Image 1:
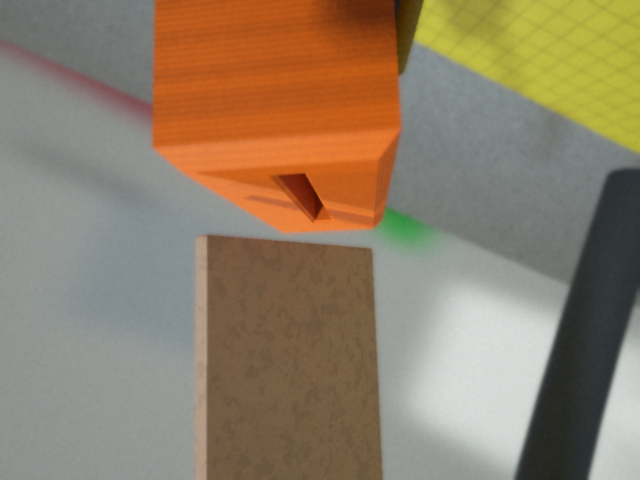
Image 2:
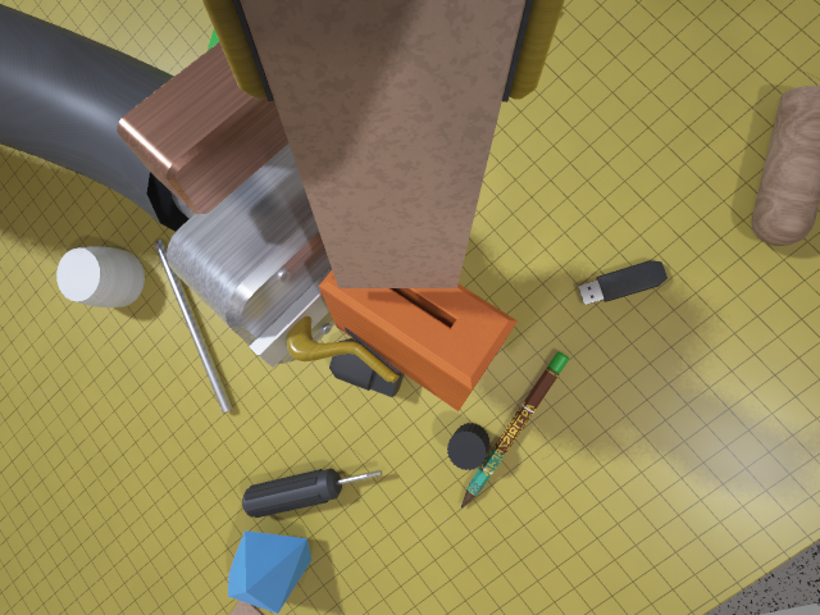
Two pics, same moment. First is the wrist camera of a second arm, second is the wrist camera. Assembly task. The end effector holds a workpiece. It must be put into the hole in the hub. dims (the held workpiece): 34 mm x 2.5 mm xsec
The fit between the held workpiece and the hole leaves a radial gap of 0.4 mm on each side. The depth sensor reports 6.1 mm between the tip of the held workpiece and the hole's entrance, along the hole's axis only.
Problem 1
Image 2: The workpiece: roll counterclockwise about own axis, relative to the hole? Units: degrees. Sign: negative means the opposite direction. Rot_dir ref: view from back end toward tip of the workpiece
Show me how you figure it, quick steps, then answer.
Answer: Across its tip, its midline runs from [338, 284] to [457, 284]
Matched to the hole, that would run from [351, 253] to [447, 316]
So it's rolled about 35° counterclockwise
So: 35

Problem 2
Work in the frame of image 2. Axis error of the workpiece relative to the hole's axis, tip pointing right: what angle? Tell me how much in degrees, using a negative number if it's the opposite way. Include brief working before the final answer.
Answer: Tip at [397, 284]
50 mm back along its center line: [392, 184]
If it were straight, that would be at [392, 184]
The difference has a component of 0.0 px right
At about 5.14 px/mm, that's 0.0 / 5.14 = 0.0 mm
Its back end leans asin(0.0 / 50) = 0° that way
So: 0

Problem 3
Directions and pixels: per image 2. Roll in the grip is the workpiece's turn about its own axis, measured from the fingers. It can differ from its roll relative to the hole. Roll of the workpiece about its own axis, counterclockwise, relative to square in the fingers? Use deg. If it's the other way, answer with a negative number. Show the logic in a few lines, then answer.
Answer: Across its tip, its midline runs from [338, 284] to [457, 284]
Square in the fingers, that would run from [338, 284] to [457, 284]
So it's rolled about 0°
So: 0
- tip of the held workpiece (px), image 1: [301, 243]
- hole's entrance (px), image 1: [311, 205]
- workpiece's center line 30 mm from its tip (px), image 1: [306, 452]
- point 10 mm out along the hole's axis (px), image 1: [312, 269]
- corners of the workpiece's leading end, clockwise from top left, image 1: [195, 236], [206, 234], [372, 248], [361, 249]
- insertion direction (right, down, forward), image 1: [-0.03, -0.99, 0.11]
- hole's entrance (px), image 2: [405, 291]
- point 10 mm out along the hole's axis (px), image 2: [405, 278]
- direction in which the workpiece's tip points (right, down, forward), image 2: [0.00, 0.34, 0.94]
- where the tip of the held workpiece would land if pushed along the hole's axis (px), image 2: [398, 292]
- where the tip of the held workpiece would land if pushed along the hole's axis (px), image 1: [300, 204]

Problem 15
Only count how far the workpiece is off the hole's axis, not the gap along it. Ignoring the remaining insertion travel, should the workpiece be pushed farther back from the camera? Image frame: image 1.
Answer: Yes.

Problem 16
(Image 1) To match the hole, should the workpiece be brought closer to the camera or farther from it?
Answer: Farther
